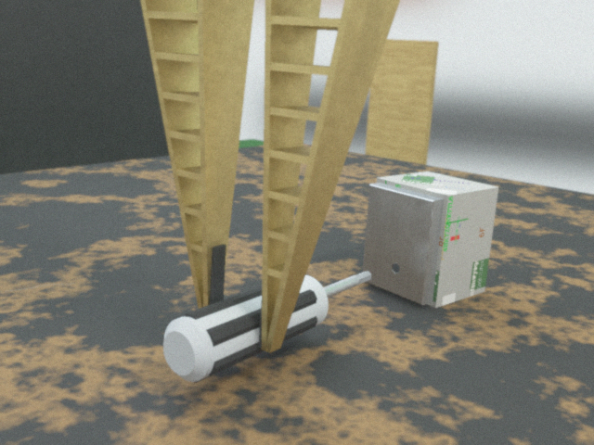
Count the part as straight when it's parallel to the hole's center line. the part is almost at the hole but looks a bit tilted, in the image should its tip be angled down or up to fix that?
its tip should be angled down.

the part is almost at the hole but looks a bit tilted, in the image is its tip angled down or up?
its tip is angled up.

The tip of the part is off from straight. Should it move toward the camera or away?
toward

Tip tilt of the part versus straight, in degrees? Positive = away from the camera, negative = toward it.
+12°
